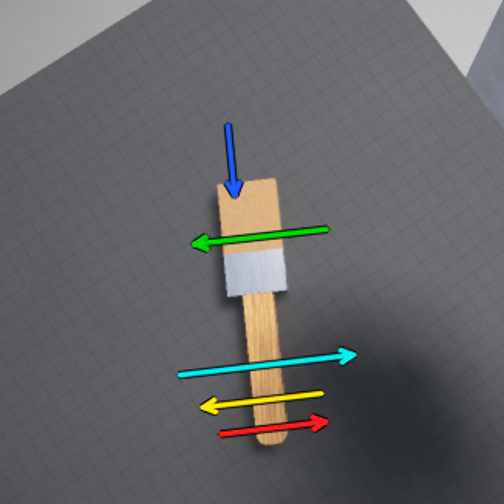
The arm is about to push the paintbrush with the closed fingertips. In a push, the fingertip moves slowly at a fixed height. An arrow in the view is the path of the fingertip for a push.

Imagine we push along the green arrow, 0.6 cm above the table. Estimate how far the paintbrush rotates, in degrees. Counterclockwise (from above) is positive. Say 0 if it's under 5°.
42
